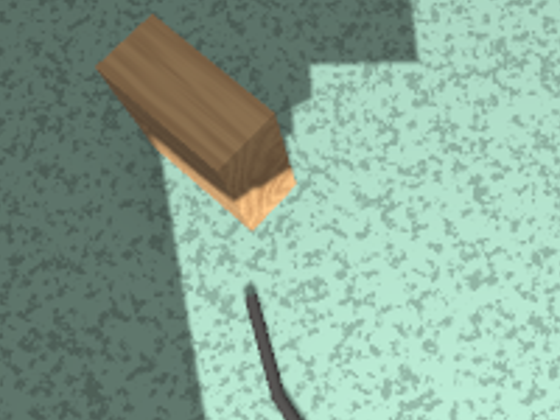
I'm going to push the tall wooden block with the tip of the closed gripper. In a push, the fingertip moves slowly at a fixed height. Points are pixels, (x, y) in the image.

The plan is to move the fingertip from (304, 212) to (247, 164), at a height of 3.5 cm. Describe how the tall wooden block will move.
It slides along with almost no turn.
